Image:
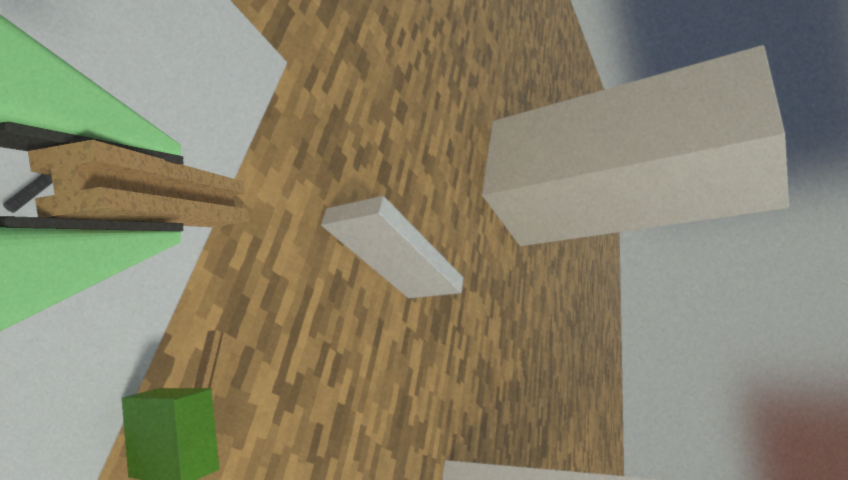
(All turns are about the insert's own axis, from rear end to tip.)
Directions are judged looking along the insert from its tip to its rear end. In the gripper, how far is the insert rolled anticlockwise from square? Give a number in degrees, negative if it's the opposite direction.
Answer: -9
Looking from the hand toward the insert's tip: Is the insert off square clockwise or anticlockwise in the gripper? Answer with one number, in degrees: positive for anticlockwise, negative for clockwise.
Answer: 9
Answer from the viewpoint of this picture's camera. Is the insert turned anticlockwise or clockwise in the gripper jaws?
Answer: Anticlockwise
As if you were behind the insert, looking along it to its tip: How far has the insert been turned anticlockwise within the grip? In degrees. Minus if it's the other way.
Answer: 9
